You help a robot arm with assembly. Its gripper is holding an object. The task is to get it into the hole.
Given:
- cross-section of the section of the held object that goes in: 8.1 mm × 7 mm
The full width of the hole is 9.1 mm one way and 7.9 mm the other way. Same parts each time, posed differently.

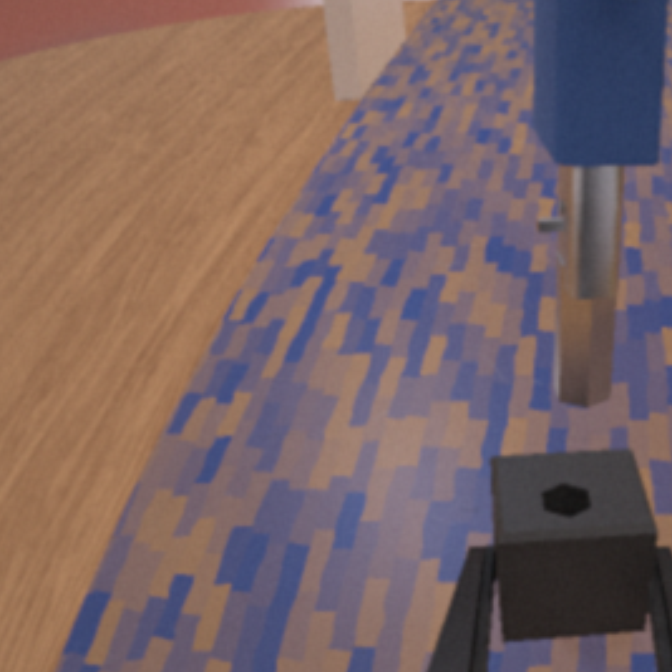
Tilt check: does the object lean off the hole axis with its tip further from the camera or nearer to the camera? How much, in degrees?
2 degrees nearer

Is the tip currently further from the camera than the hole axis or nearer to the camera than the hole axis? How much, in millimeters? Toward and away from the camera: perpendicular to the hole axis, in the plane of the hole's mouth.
8.9 mm nearer

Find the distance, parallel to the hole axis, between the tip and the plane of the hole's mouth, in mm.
26.4 mm

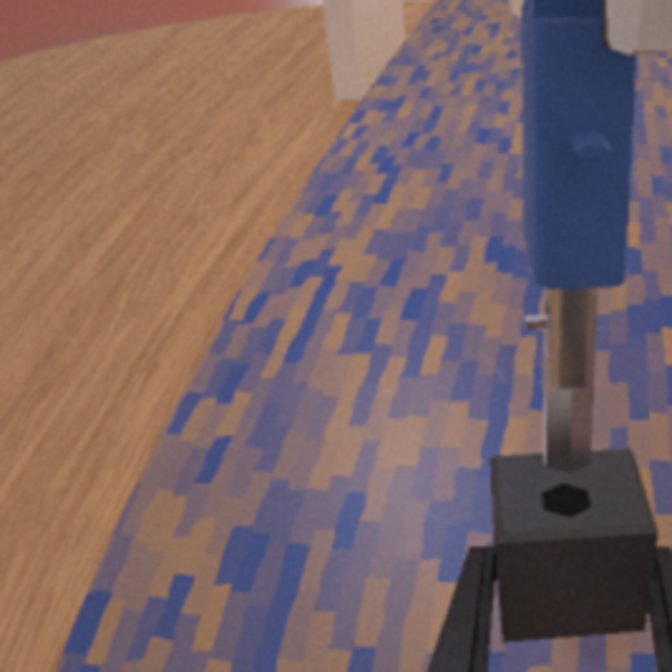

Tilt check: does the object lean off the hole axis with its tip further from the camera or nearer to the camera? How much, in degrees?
0 degrees

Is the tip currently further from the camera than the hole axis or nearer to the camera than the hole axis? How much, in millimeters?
0.2 mm nearer

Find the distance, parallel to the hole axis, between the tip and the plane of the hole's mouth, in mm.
8.7 mm

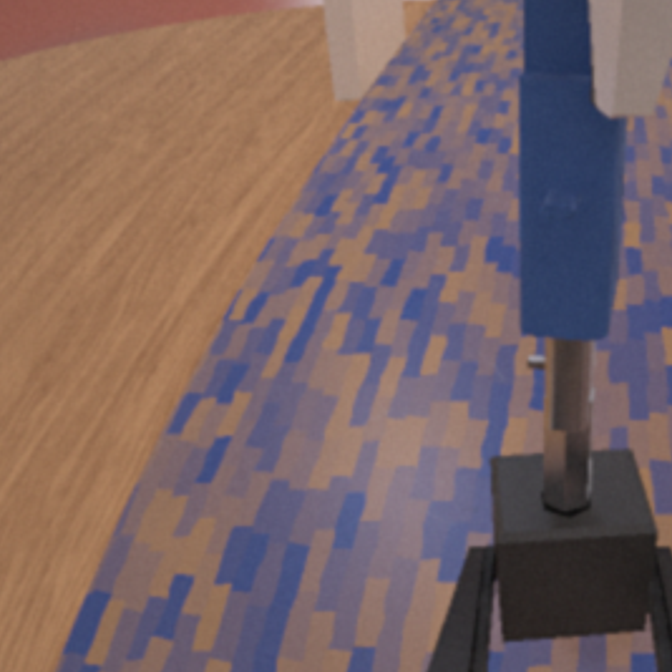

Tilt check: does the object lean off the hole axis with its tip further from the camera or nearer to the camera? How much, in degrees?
1 degree nearer

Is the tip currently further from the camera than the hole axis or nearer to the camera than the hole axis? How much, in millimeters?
1.3 mm nearer

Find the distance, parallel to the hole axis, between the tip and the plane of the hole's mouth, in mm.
1.8 mm

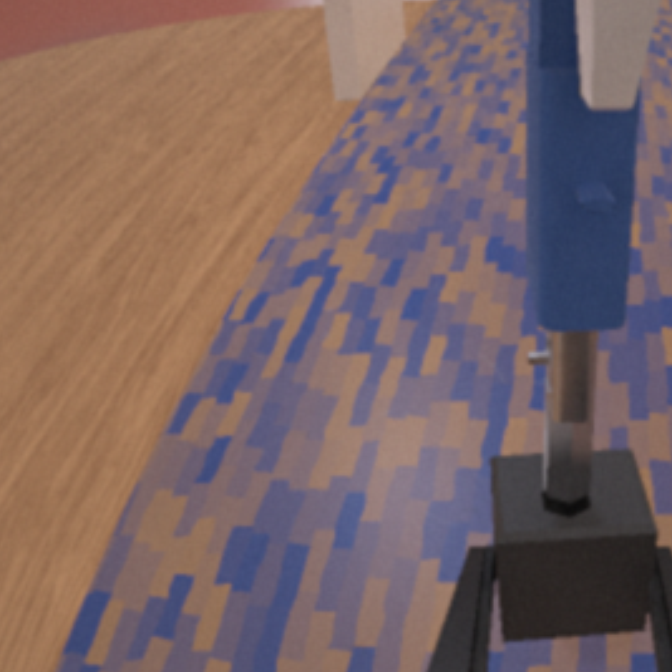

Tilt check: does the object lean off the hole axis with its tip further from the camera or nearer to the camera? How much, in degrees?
0 degrees

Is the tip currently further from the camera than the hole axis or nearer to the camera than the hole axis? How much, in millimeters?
0.0 mm

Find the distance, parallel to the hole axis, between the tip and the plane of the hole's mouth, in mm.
2.7 mm

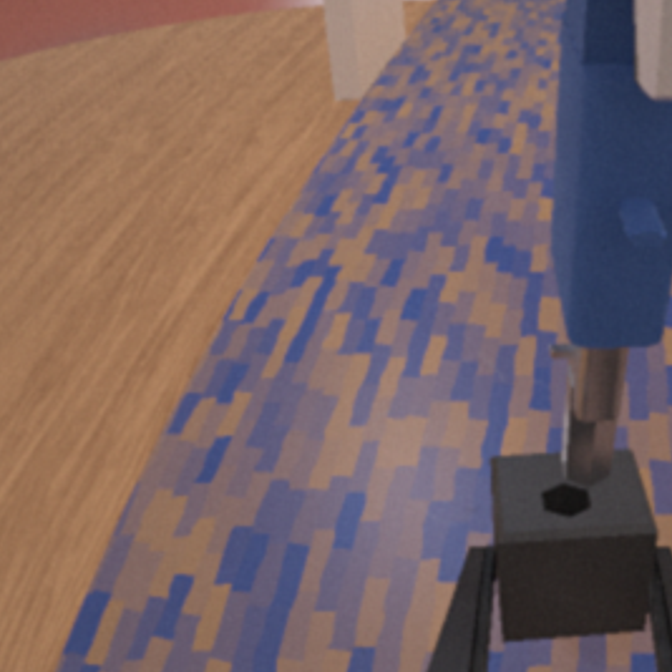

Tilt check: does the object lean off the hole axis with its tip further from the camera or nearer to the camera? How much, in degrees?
12 degrees further

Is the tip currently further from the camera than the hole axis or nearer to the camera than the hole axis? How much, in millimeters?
2.9 mm nearer

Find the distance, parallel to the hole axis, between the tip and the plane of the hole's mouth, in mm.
8.9 mm

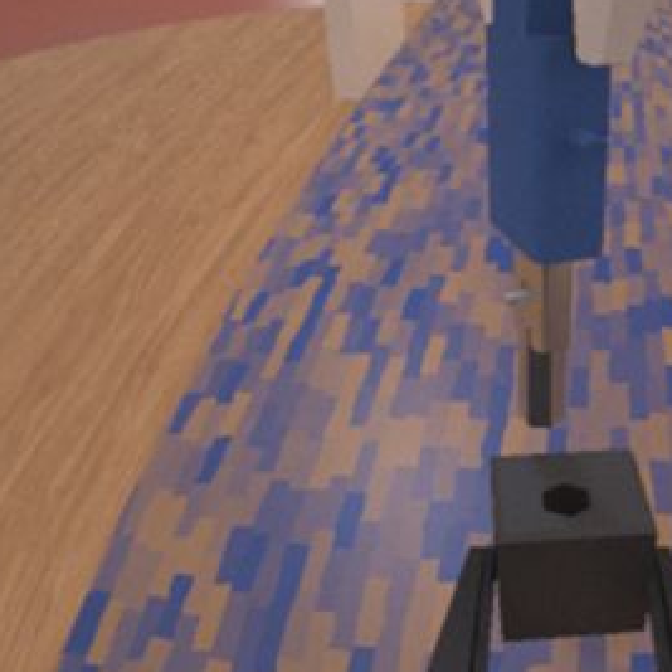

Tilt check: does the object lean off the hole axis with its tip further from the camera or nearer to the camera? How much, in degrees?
0 degrees

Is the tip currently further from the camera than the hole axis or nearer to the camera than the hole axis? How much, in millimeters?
17.9 mm further

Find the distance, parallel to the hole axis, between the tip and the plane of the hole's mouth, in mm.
4.2 mm

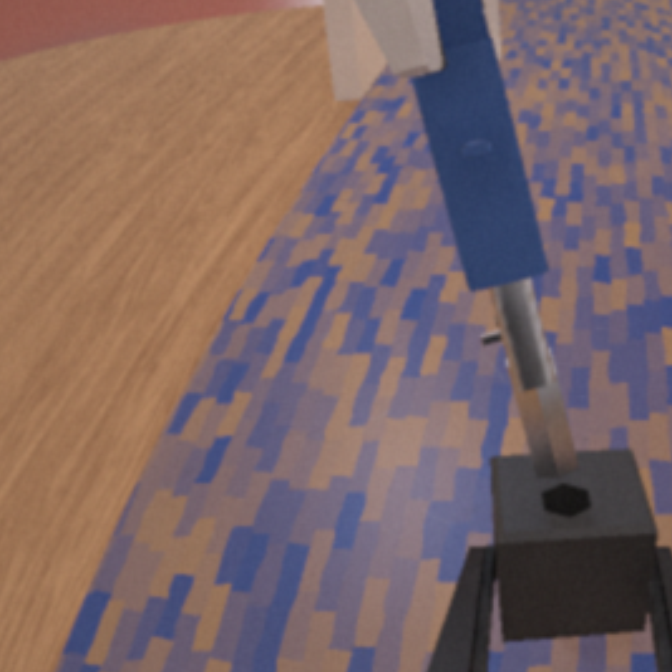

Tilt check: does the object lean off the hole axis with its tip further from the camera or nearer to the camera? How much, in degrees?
10 degrees nearer

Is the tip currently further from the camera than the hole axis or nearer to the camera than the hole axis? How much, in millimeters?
3.0 mm further

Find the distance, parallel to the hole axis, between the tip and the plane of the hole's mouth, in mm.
4.2 mm

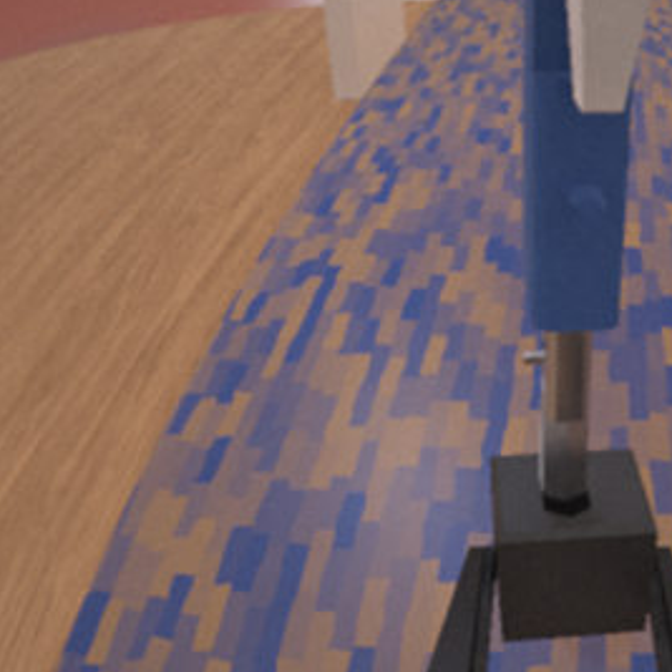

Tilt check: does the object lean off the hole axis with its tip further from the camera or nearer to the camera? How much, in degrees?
0 degrees

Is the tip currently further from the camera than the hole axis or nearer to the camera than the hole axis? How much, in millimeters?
1.2 mm further

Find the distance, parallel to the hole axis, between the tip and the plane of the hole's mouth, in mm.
1.9 mm
